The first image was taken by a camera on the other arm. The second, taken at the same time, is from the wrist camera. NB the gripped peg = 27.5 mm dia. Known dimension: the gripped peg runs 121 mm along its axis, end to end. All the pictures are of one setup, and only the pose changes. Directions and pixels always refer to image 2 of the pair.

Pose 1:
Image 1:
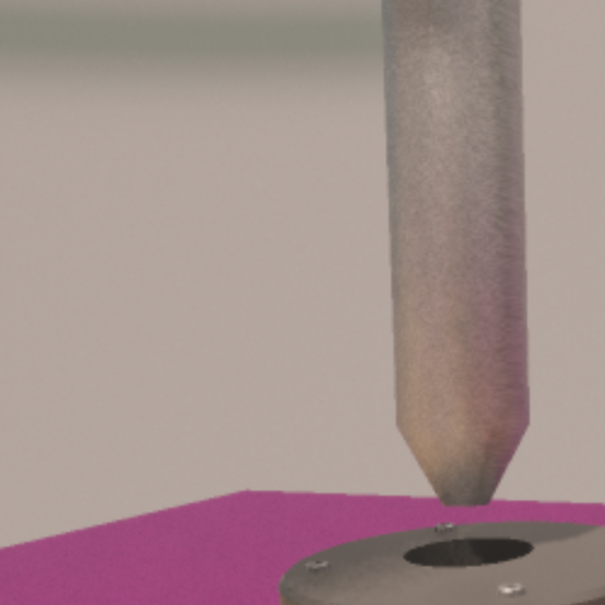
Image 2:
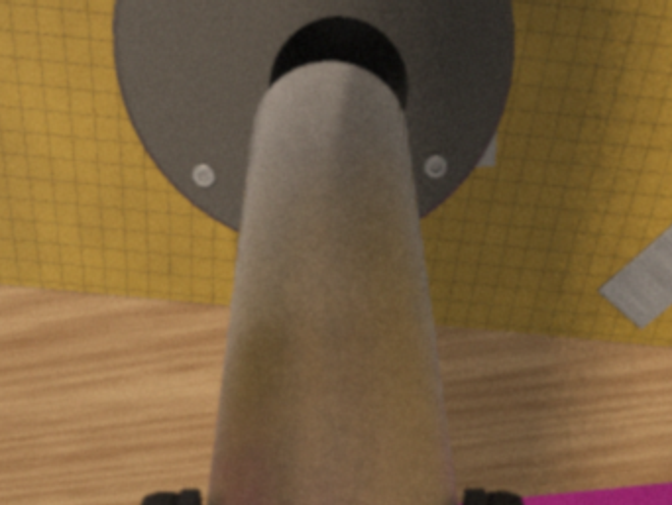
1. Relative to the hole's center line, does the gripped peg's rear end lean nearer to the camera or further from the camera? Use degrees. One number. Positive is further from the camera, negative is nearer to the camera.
+5
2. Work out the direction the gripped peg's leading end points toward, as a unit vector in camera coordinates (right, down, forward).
[-0.01, -0.70, 0.71]
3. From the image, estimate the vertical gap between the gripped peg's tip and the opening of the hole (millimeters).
10.5

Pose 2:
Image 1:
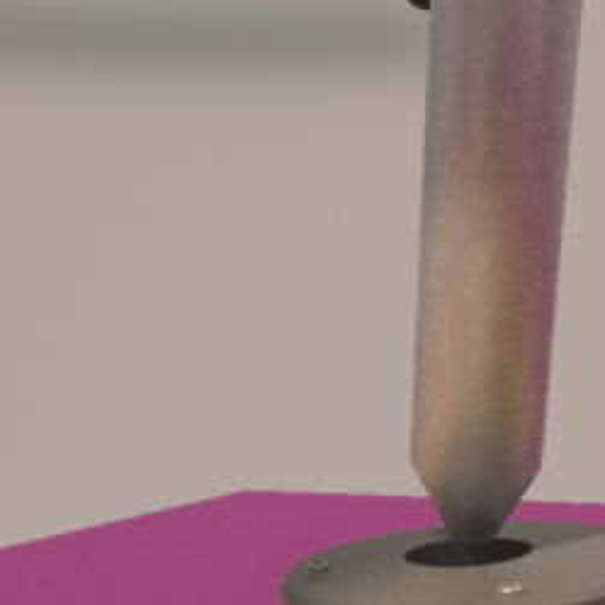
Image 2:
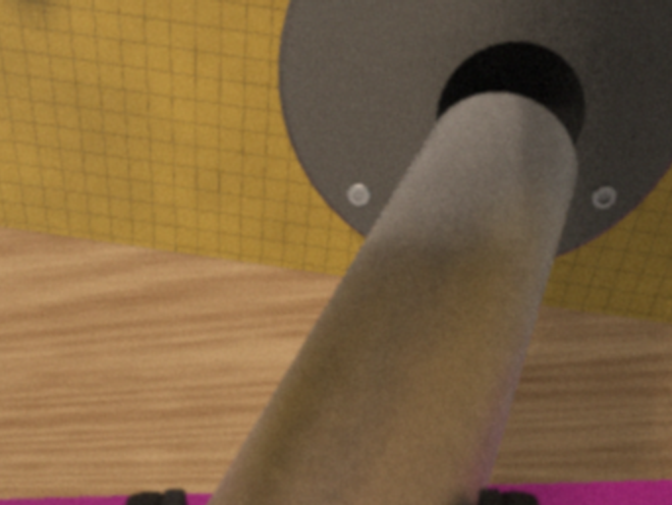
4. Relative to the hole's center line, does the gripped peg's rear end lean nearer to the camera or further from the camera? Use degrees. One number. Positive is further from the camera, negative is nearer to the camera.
-3
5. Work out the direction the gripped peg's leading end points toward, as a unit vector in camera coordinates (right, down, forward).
[0.31, -0.64, 0.71]
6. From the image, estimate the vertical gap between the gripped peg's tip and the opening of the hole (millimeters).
2.9

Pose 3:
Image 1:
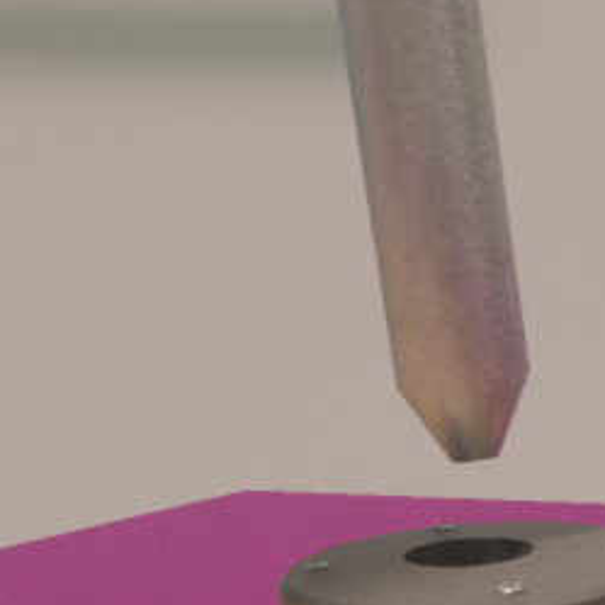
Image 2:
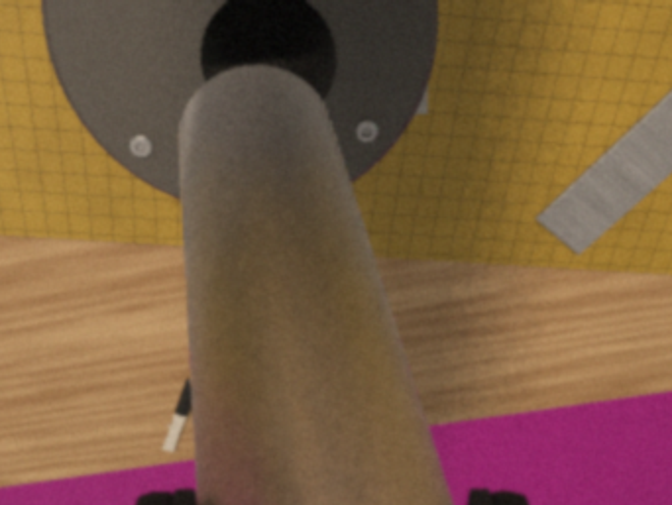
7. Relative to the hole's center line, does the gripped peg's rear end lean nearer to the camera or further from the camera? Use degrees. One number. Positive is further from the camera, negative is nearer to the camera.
-1
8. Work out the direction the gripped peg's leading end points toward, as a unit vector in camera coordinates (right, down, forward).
[-0.14, -0.69, 0.71]
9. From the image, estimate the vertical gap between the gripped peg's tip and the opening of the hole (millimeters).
19.8
